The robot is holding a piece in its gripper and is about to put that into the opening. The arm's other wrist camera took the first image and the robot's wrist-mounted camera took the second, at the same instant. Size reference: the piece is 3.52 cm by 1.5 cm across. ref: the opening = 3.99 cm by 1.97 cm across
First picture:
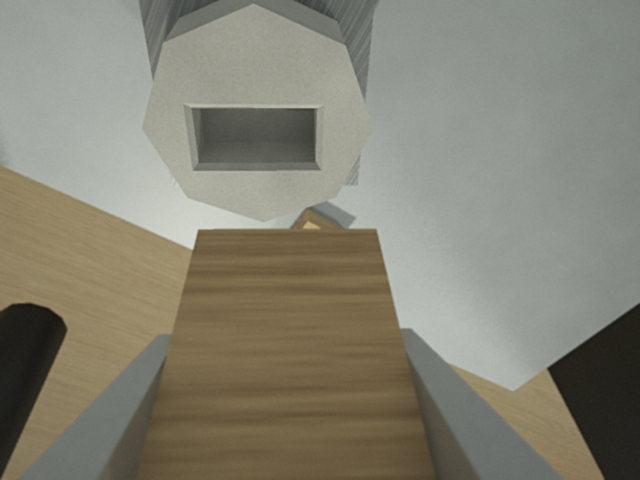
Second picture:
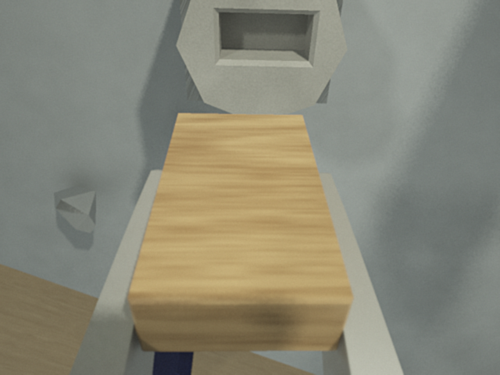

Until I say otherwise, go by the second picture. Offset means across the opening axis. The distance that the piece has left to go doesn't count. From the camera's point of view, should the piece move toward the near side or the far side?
Toward the near side.
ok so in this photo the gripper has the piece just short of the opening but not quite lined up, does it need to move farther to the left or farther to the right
farther to the right
